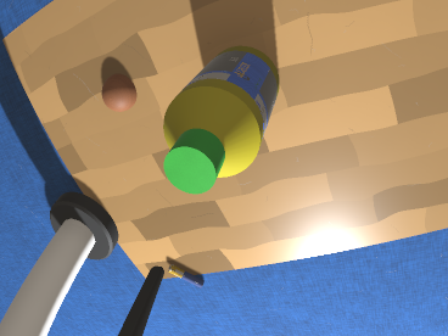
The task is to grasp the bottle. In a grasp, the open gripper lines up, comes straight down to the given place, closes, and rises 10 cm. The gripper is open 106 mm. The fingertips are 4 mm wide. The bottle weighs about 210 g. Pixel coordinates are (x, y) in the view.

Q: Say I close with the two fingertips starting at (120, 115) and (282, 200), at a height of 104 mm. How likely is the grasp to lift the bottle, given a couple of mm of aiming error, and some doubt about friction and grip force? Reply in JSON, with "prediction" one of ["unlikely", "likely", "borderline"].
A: {"prediction": "borderline"}
